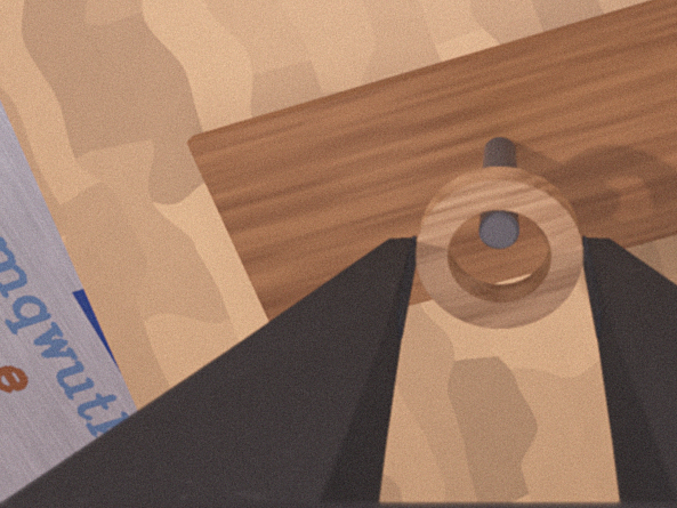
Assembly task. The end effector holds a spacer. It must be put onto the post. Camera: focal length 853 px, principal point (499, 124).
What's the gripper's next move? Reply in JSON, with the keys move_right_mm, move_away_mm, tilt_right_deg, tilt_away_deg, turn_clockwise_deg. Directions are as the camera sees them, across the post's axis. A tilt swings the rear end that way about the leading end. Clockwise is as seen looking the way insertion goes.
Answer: {"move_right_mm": -0.1, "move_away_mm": -0.8, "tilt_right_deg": 0, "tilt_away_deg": 0, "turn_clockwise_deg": 0}

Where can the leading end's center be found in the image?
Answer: (499, 240)

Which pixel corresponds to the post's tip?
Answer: (499, 232)

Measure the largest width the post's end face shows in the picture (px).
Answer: 34 px

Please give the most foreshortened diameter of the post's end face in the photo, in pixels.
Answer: 31 px

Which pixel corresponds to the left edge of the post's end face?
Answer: (481, 232)

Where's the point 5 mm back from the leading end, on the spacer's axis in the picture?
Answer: (499, 253)

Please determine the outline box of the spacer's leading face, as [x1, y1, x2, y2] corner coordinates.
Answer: [419, 166, 579, 309]

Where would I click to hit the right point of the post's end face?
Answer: (516, 233)

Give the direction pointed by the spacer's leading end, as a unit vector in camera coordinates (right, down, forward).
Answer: [0.01, -0.34, 0.94]

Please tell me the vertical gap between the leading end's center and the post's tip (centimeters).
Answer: 0.12 cm

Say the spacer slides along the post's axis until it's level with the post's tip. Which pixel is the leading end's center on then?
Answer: (499, 236)

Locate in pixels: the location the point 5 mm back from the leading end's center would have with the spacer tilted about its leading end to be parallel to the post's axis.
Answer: (499, 253)

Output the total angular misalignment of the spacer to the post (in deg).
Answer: 0 degrees
